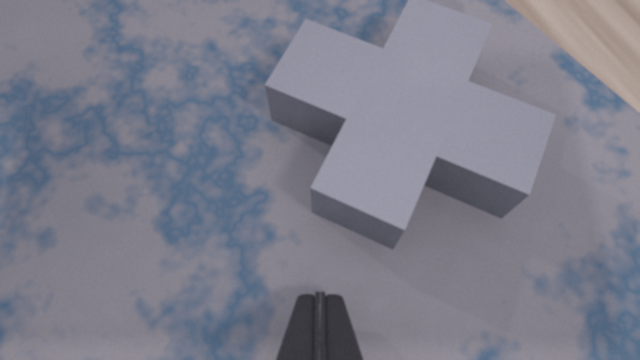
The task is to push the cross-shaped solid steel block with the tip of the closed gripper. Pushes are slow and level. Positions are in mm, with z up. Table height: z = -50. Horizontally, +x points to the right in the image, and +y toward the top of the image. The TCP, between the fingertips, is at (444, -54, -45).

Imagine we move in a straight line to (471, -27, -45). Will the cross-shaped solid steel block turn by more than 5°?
Yes

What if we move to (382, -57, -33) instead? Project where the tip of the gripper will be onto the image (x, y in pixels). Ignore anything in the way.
(58, 310)

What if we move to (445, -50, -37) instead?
(325, 283)

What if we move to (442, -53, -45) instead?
(313, 302)
